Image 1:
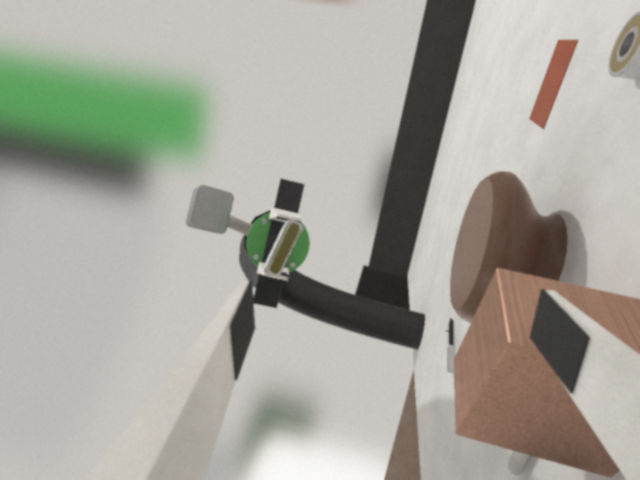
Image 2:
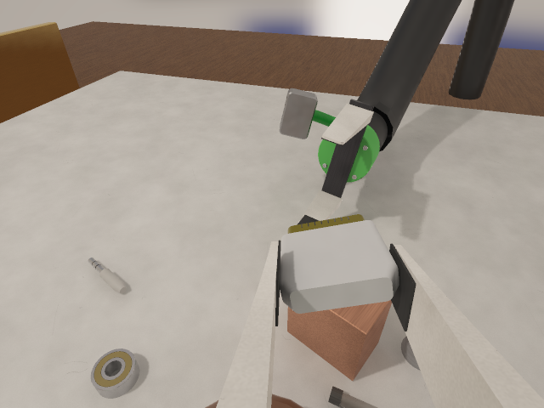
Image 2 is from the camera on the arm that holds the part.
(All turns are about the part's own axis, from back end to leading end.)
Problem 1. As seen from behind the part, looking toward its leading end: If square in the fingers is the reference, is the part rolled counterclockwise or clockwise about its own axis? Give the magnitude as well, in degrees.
13° counterclockwise
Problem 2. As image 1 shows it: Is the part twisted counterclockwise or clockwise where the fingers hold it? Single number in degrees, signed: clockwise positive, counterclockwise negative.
13
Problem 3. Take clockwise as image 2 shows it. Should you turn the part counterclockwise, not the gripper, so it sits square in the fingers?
No
